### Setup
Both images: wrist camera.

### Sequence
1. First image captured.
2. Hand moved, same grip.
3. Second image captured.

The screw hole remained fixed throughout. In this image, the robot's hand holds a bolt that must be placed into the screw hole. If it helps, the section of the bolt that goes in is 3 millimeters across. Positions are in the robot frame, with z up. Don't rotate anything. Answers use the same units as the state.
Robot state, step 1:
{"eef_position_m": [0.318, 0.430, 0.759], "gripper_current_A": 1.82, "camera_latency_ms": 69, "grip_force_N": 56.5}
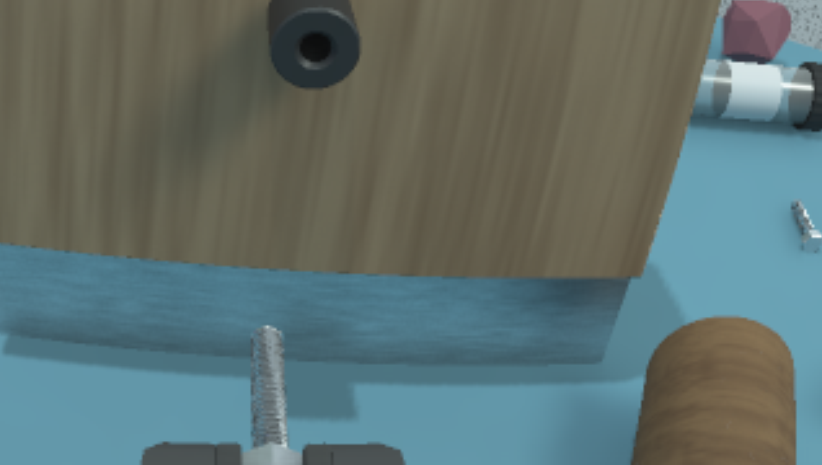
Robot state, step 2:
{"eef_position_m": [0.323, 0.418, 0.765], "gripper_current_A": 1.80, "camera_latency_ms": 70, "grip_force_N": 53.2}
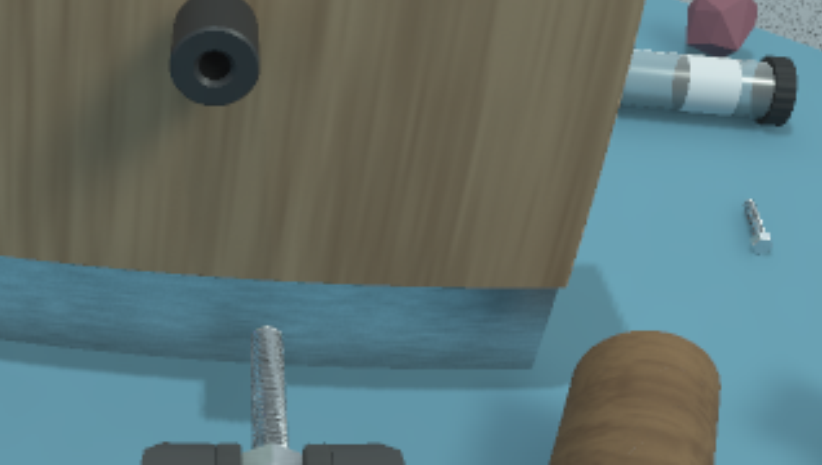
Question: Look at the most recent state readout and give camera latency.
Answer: 70 ms
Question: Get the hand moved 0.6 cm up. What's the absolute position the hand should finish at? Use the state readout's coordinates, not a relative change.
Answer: [0.323, 0.418, 0.771]
